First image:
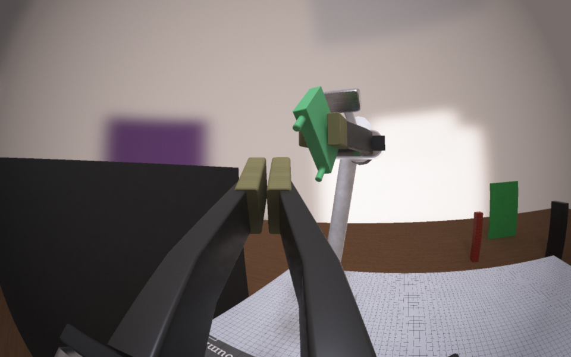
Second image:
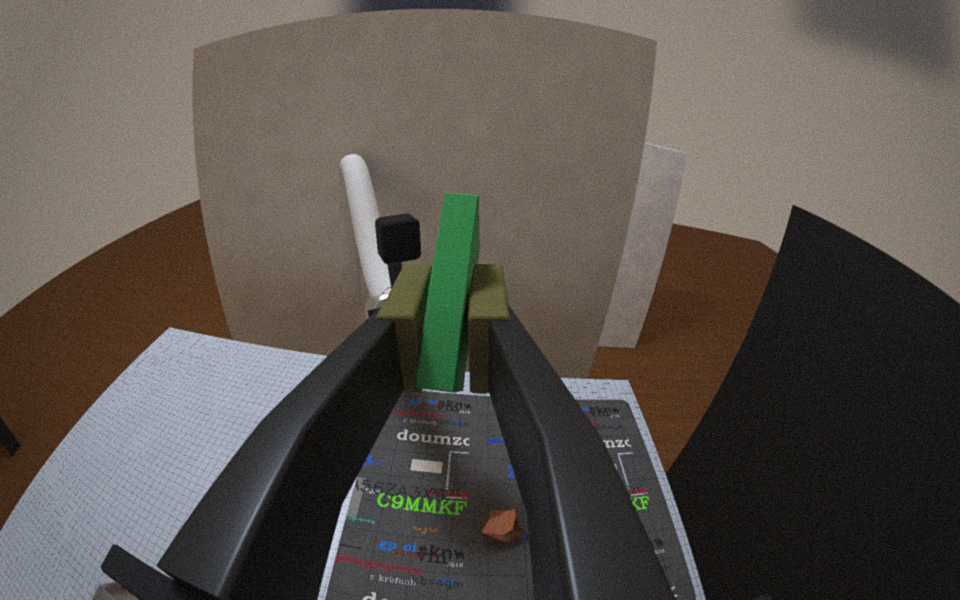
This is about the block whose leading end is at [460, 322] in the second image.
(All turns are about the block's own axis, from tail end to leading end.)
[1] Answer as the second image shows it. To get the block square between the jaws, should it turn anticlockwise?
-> Yes
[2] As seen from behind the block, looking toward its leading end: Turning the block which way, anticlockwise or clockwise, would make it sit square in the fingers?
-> Anticlockwise
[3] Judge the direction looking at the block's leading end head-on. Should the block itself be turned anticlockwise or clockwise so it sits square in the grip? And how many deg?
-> Clockwise, 6.2°
